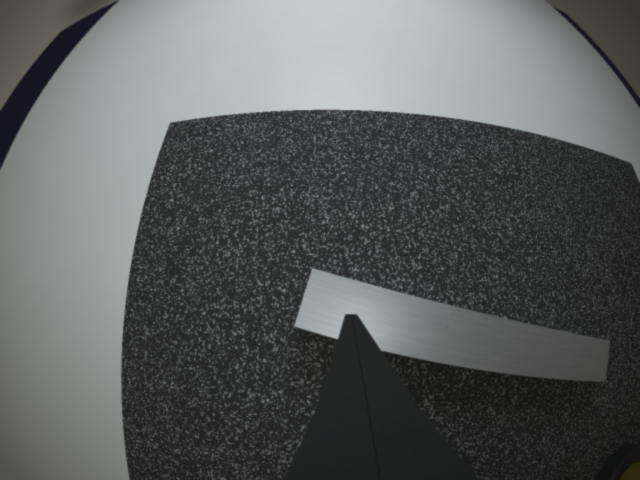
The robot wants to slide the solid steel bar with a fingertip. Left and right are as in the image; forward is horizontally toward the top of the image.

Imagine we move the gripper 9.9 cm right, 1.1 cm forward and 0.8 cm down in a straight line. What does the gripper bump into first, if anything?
Nothing
